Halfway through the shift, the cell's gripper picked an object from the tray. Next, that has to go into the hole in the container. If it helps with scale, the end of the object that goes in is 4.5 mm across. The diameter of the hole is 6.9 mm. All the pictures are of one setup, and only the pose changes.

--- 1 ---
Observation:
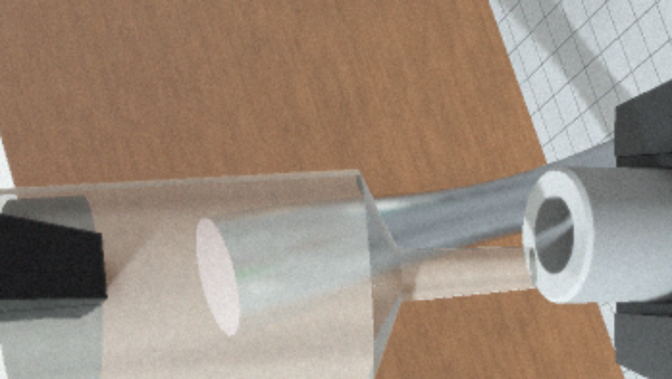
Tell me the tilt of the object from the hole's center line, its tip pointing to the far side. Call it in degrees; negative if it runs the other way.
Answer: -19
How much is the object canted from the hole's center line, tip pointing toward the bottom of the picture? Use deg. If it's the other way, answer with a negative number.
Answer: -3
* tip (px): x=533, y=267

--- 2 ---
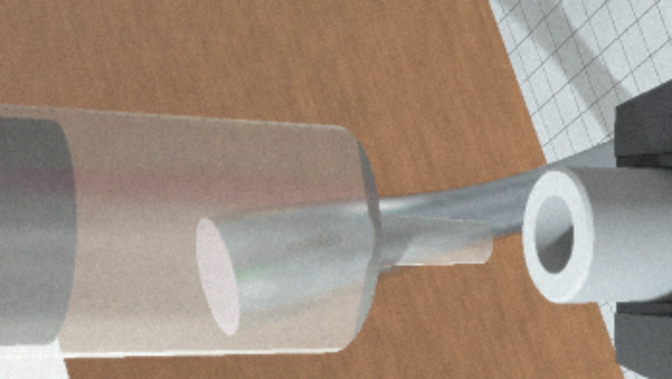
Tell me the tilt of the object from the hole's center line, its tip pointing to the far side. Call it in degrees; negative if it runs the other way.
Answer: 4
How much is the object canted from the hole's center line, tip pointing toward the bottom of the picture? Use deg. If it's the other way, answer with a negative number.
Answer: 1
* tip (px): x=482, y=242

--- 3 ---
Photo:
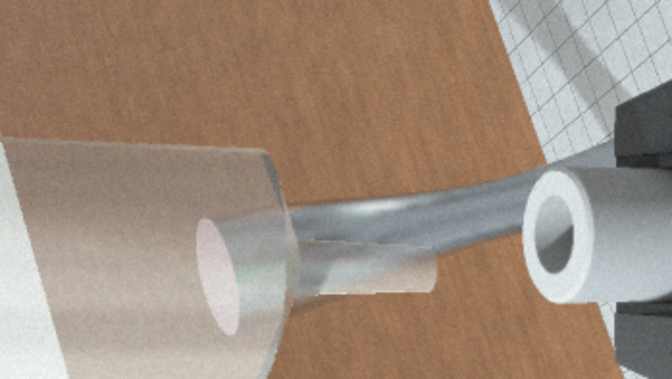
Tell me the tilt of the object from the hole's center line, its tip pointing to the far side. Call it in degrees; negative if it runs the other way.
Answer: -4
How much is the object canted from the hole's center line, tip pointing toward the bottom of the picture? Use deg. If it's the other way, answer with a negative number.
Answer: 1
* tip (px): x=429, y=269

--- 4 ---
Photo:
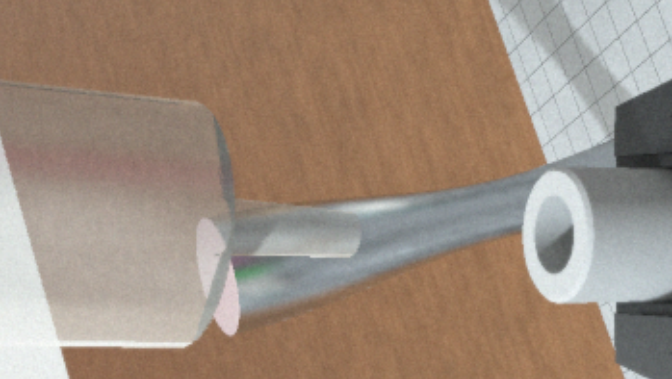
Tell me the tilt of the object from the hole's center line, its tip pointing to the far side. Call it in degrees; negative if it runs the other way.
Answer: 8
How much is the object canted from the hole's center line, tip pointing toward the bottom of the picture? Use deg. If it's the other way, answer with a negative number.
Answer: 3
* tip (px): x=350, y=234

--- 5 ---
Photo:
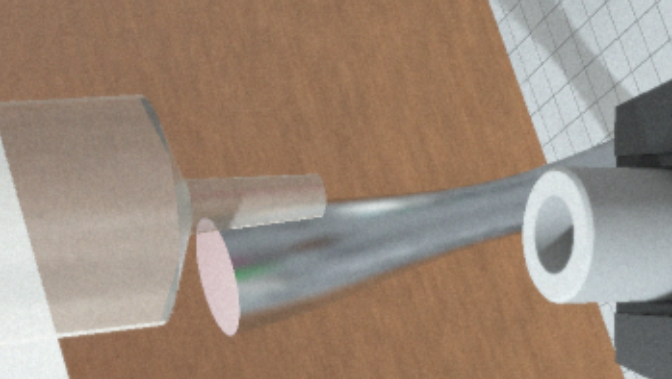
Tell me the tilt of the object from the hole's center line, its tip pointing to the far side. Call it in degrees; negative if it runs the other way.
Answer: -1
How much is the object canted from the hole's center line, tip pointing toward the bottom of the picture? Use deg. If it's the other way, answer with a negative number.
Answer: -5
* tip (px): x=318, y=195

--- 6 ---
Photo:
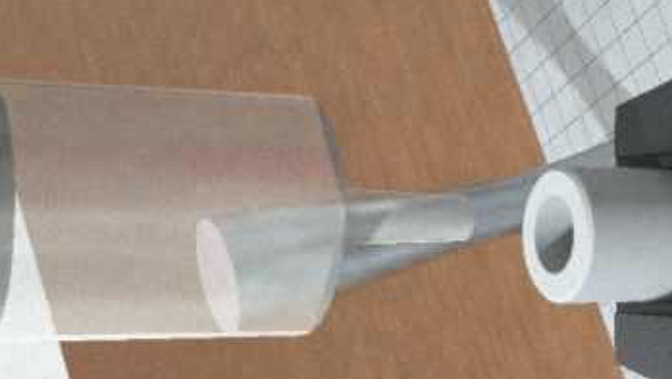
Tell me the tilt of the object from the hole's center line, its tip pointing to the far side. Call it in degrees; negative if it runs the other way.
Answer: 1
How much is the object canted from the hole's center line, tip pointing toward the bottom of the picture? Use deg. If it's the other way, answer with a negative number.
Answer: 1
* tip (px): x=464, y=218

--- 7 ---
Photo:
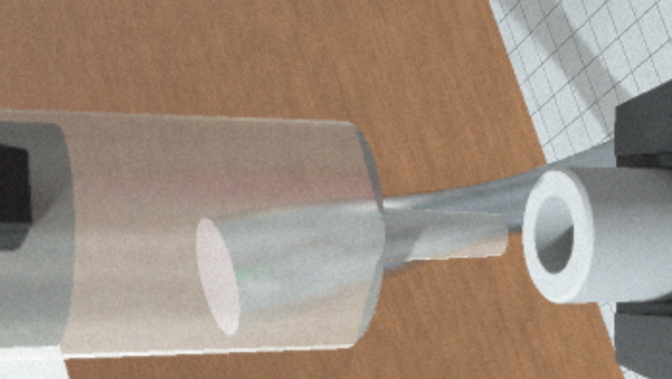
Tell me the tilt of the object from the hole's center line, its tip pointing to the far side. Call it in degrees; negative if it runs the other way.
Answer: 0
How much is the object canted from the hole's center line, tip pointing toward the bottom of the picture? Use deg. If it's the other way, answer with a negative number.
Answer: 0
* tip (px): x=498, y=234

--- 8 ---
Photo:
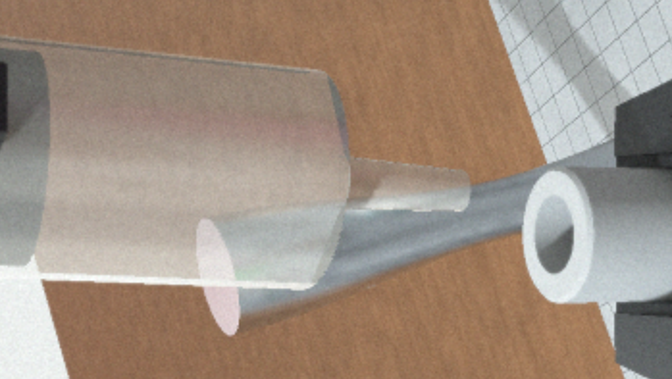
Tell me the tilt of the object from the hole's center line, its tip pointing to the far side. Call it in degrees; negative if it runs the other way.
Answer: 0
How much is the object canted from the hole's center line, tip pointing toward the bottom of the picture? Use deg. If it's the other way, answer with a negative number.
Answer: 3
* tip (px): x=461, y=191
